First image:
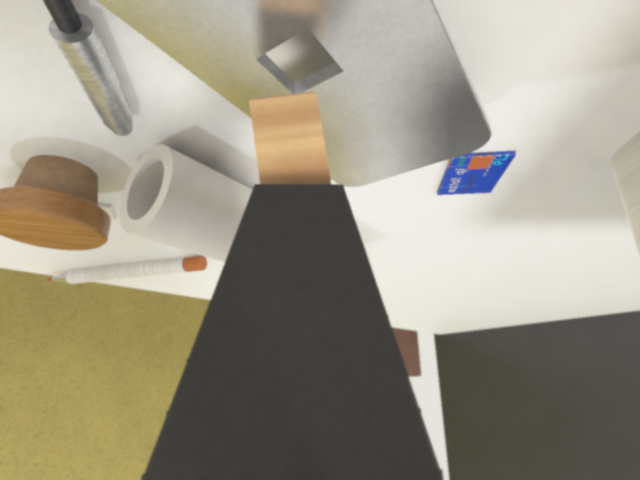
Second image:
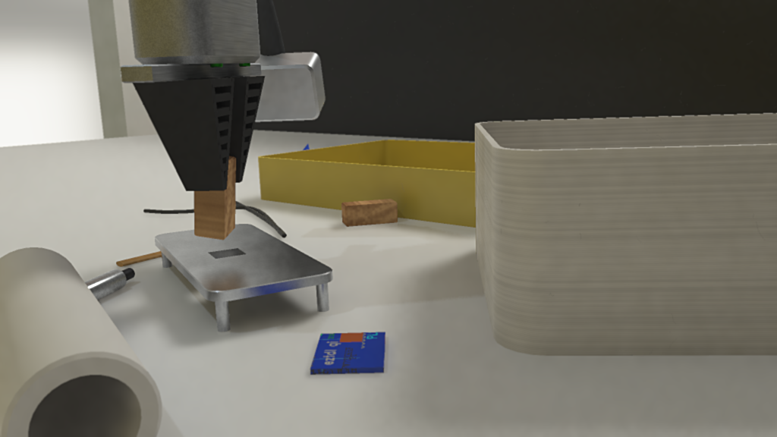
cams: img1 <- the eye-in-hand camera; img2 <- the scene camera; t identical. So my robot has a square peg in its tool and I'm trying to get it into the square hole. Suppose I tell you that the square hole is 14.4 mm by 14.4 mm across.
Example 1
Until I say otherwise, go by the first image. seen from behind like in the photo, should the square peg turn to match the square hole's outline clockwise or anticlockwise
anticlockwise
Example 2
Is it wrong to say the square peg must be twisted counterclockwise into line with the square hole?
No
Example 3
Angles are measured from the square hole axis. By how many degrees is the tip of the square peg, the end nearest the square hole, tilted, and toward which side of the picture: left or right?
9° to the left
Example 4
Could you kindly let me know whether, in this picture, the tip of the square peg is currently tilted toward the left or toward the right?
The tip is tilted toward the left.
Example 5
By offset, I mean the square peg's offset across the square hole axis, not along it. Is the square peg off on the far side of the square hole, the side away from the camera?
Yes
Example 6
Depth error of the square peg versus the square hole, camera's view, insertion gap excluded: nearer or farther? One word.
farther
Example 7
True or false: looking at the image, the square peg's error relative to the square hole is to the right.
False
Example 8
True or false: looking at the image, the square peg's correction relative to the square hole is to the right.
True
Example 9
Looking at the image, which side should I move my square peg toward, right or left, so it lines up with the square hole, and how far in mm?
Right, 3.7 mm
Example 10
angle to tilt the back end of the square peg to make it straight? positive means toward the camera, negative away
+10°
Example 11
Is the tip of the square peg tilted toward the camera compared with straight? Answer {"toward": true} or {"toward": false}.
{"toward": true}
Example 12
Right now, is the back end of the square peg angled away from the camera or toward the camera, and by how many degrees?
Away from the camera, 10 degrees
